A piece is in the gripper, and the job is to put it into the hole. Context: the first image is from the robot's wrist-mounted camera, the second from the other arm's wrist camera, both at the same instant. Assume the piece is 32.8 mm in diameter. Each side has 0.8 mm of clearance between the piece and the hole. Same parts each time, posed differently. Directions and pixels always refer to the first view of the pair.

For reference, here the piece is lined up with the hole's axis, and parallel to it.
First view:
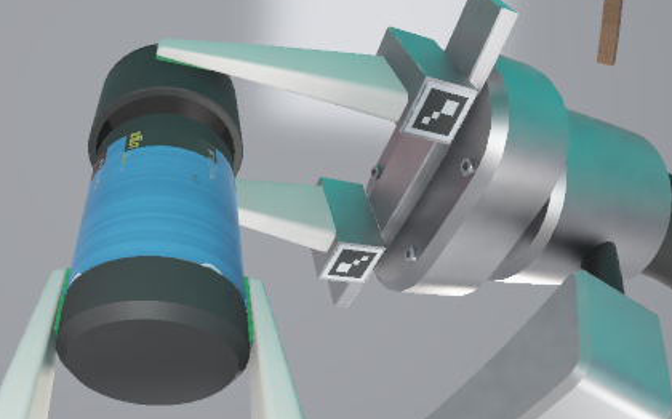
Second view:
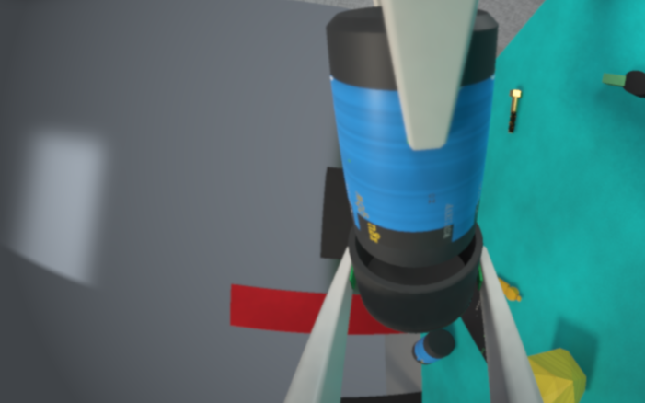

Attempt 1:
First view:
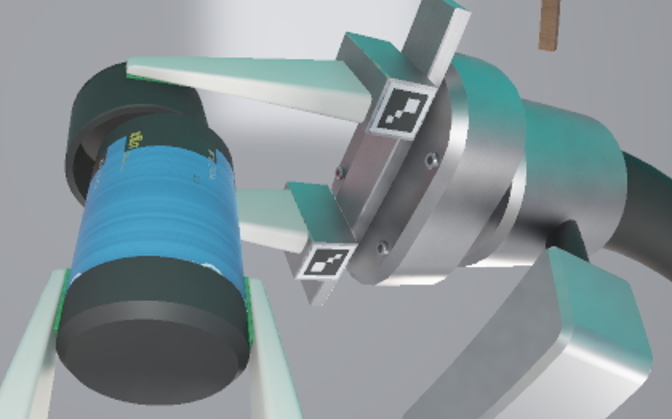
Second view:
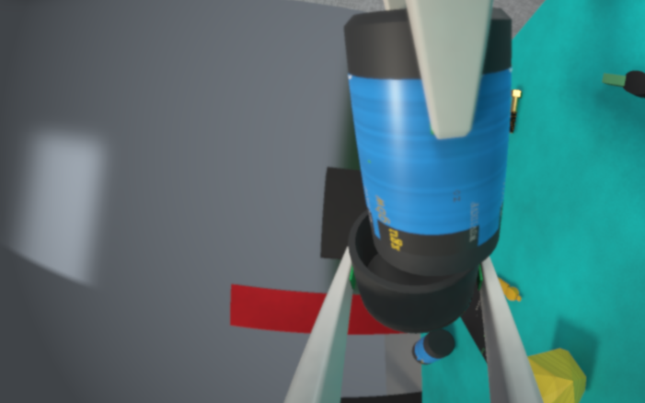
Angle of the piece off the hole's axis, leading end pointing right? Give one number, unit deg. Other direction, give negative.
7

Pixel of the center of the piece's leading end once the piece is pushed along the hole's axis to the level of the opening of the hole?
(162, 155)

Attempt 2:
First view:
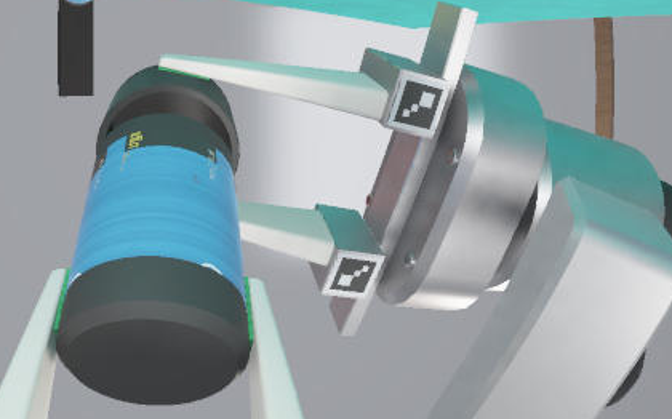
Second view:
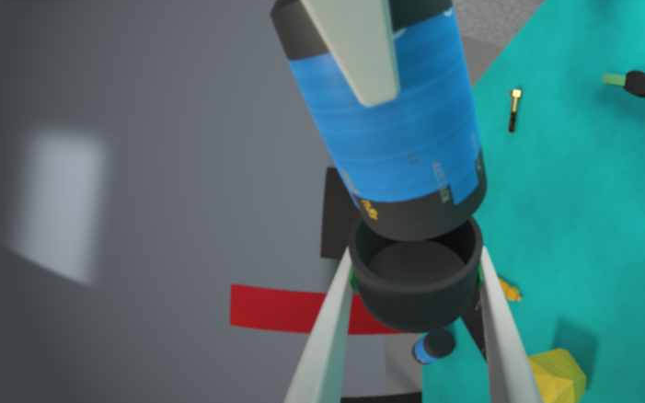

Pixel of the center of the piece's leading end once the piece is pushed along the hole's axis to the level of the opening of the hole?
(166, 145)
